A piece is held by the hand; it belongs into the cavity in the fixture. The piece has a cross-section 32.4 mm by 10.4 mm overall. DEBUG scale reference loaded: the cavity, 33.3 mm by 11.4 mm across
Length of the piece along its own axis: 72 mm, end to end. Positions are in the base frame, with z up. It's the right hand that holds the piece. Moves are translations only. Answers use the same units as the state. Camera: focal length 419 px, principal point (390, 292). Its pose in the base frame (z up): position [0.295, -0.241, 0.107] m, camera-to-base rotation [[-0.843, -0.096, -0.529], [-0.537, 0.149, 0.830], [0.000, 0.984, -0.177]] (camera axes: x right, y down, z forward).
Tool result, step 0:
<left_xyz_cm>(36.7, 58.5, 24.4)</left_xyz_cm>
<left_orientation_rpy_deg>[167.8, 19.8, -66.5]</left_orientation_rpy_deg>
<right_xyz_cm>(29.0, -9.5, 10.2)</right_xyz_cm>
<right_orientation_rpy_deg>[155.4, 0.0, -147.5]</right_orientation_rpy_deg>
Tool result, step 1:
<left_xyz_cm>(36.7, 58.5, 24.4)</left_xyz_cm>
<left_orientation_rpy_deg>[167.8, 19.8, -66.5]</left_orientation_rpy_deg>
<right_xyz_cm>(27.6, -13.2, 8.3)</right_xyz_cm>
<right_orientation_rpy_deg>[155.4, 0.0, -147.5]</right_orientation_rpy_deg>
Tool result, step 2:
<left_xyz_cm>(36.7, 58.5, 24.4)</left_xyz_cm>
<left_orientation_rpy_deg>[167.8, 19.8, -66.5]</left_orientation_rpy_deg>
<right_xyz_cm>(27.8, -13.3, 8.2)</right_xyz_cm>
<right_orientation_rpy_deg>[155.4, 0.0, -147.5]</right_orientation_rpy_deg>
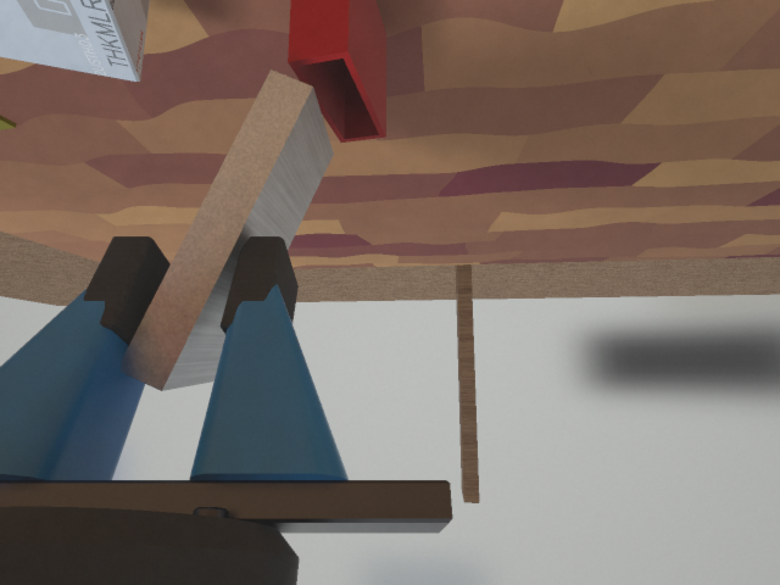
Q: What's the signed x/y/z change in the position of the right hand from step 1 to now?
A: (0.2, -0.1, -0.1)

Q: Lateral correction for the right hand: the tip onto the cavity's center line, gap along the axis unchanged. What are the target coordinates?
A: (26.8, -13.5, 8.2)

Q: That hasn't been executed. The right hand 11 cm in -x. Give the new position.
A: (16.8, -13.3, 8.2)
